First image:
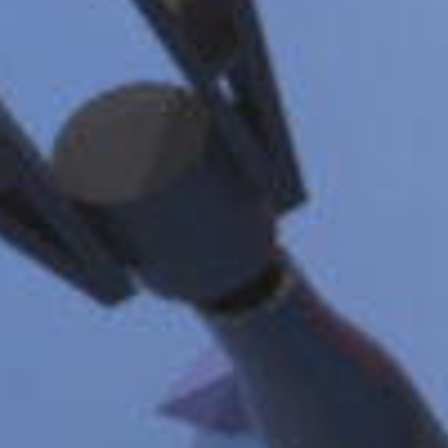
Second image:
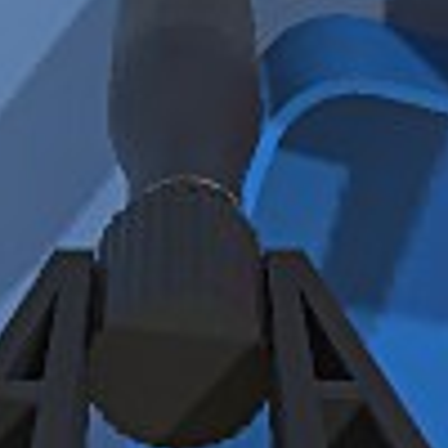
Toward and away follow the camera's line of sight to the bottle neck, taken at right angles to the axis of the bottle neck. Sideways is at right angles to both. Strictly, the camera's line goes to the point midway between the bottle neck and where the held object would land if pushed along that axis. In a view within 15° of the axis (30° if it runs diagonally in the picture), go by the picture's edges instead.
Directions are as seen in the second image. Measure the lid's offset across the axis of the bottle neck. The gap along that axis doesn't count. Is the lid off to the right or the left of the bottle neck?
It's off to the left.

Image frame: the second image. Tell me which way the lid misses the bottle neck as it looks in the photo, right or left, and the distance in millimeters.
Left, 0.8 millimeters

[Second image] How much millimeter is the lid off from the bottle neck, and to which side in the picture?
0.8 mm to the left
